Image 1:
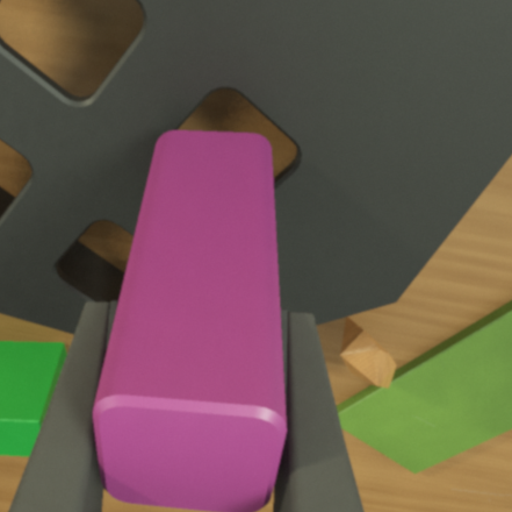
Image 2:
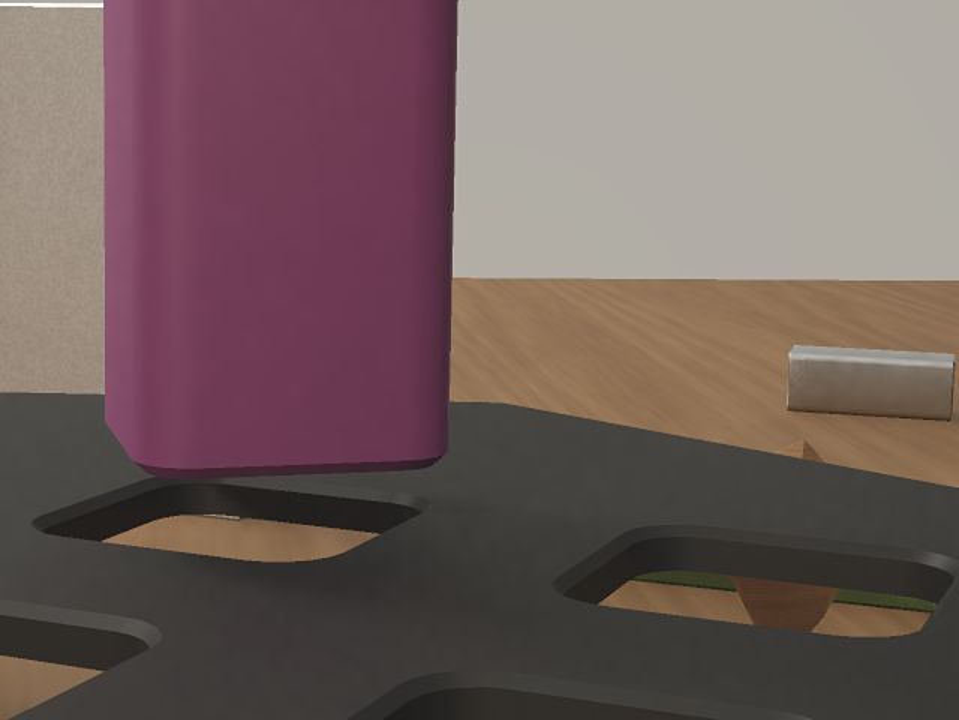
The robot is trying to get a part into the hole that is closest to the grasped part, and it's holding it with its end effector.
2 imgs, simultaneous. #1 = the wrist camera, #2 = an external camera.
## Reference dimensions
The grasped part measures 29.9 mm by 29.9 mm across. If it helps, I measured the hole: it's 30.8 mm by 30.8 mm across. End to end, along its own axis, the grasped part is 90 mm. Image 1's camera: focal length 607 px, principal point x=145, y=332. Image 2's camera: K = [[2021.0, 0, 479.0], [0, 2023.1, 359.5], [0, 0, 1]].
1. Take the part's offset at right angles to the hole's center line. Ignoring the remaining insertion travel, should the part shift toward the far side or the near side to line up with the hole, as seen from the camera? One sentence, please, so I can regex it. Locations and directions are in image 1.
It should shift toward the near side.
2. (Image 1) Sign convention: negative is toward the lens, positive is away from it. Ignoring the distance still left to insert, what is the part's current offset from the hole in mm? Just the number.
2.7
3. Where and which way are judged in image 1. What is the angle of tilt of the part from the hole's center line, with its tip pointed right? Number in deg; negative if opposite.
0
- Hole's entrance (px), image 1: x=225, y=160
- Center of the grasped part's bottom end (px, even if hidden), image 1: x=211, y=182
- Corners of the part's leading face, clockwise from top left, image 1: x=160, y=131, x=268, y=136, x=257, y=228, x=160, y=222
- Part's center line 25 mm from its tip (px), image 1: x=206, y=235
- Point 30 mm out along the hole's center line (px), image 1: x=222, y=221
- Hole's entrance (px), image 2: x=237, y=512
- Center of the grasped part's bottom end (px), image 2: x=271, y=446
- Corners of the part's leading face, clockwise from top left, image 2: x=112, y=425, x=373, y=417, x=446, y=469, x=151, y=480
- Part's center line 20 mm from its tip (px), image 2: x=273, y=242
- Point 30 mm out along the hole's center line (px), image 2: x=239, y=211
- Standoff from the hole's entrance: 7.3 mm
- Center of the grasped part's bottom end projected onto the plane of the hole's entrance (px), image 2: x=271, y=519
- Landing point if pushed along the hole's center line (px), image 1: x=212, y=168
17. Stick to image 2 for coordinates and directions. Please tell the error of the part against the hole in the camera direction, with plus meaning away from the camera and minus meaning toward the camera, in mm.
-2.9 mm
